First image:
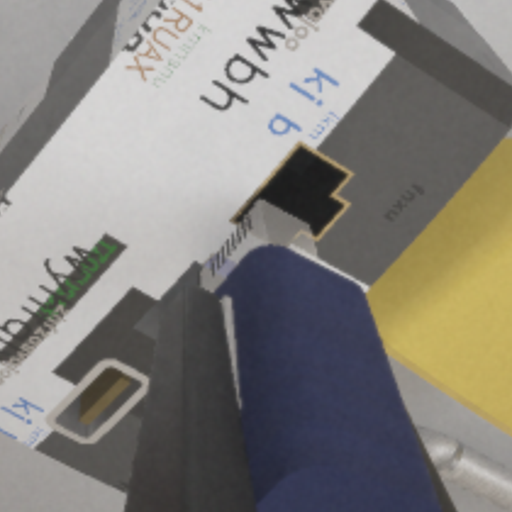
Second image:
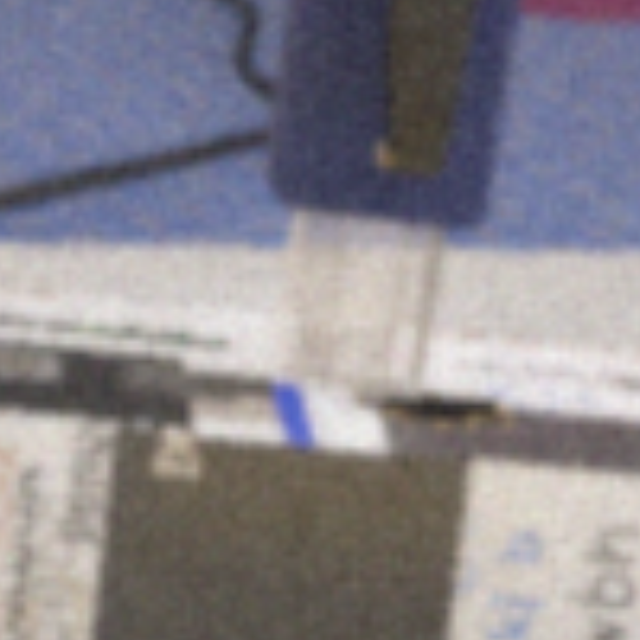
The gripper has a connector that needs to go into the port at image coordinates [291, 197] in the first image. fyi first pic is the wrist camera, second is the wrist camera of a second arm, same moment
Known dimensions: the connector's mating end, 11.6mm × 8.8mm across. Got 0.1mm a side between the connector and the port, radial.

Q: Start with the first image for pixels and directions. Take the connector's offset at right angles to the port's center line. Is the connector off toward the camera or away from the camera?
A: away from the camera
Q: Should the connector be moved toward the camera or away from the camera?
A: toward the camera
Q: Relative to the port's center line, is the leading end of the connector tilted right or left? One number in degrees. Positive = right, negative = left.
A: -1
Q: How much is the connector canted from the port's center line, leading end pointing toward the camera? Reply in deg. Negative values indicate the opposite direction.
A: -1
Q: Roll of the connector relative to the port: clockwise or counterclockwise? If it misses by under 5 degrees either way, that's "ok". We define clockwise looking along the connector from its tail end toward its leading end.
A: ok
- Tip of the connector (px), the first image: (254, 247)
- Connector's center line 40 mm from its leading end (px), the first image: (299, 495)
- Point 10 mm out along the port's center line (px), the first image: (302, 245)
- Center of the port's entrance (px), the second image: (429, 403)
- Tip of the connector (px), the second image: (345, 381)
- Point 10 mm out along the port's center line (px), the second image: (444, 285)
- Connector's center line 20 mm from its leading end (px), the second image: (380, 145)
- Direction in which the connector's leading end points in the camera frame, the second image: [-0.14, 0.98, 0.12]
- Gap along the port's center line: 1.2 mm
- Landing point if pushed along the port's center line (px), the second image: (343, 395)
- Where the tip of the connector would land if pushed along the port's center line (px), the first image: (253, 242)
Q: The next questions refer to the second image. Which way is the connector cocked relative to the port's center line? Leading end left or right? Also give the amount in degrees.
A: Left, 1 degree
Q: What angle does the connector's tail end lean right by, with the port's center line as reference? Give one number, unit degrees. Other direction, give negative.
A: +1
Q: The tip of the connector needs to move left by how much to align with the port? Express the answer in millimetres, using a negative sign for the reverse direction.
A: -7.0
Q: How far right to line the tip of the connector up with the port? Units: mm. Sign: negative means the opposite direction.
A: +7.0
